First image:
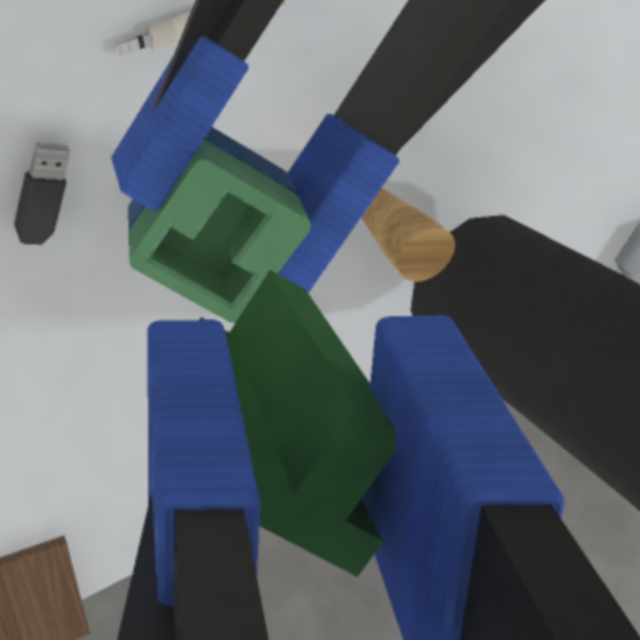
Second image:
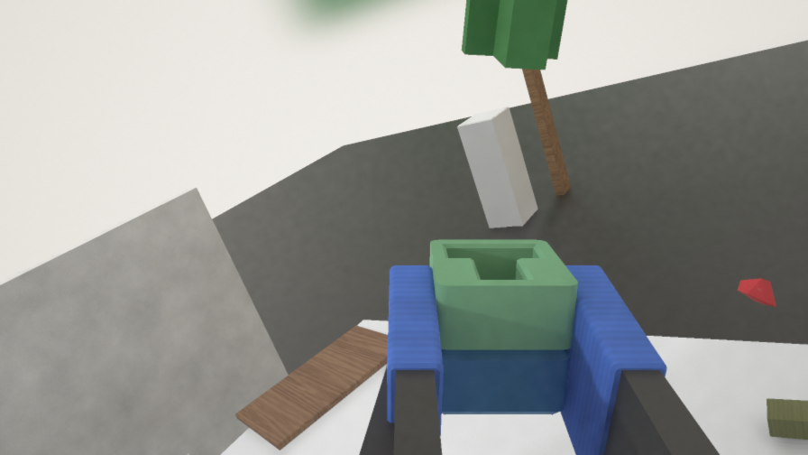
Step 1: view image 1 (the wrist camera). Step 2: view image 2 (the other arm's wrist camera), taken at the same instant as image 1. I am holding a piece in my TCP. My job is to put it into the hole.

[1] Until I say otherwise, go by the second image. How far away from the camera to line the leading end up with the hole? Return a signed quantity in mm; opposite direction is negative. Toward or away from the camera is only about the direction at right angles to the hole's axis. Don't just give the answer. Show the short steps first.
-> The second image: leading end at x=514, y=60, hole at x=497, y=260
The first image: leading end at x=258, y=324, hole at x=219, y=244
Let g be the gap along the axis, d the offset away from the second image's camera, and s the offset to the right in the second image
s ≈ 0.9 mm
In the second image it looks 28.9 mm out along the axis: 0.94 g + 0.35 d = 28.9
In the first image it looks 2.6 mm across the axis (right is positive): -0.83 d - 0.55 s = 2.6
Solving: g = 32.1 mm, d = -3.7 mm
Answer: 3.7
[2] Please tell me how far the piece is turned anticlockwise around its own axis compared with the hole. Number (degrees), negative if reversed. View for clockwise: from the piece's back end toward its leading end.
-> 1
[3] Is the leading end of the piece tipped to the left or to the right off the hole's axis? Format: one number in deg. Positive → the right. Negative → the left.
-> -5
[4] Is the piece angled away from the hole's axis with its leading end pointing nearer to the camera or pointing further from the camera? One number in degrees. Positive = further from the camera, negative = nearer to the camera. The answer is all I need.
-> 8
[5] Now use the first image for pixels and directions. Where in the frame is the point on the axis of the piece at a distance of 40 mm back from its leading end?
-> x=333, y=478
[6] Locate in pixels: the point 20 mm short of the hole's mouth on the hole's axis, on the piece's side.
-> x=232, y=303
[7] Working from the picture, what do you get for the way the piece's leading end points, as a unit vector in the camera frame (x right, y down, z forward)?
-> [-0.03, -0.27, 0.96]
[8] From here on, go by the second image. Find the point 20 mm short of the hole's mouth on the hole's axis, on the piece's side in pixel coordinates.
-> x=503, y=141
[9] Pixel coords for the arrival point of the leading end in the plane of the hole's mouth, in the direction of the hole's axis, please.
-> x=502, y=268
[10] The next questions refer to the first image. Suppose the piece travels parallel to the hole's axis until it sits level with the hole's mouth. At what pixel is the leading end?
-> x=231, y=224
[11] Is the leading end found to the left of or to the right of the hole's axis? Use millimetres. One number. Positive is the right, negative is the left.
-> 2.6
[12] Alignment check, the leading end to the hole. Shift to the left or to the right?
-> Left
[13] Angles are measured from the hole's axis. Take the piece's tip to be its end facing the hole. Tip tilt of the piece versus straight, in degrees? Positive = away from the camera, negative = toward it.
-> +8°
